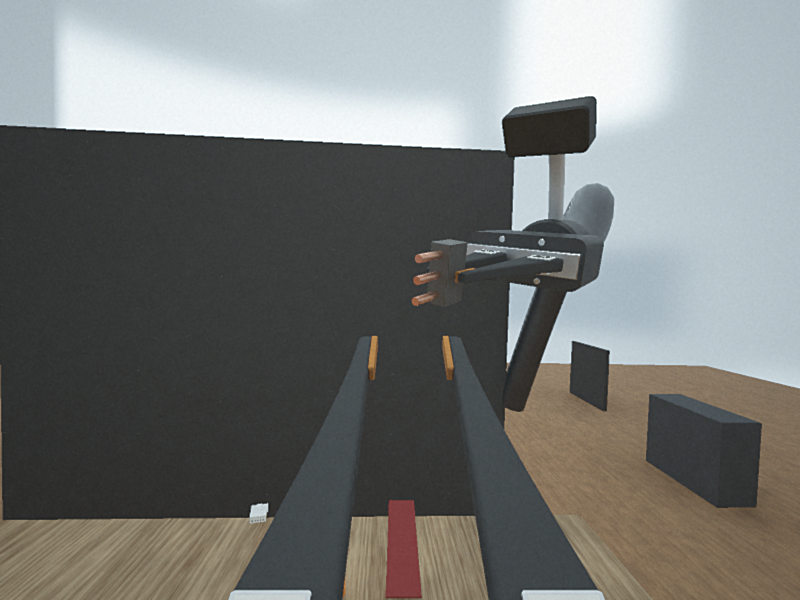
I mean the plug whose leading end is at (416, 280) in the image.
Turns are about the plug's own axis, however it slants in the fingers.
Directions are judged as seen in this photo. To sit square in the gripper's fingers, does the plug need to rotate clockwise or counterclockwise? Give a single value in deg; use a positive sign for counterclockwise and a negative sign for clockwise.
4

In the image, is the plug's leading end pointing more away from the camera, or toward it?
Toward
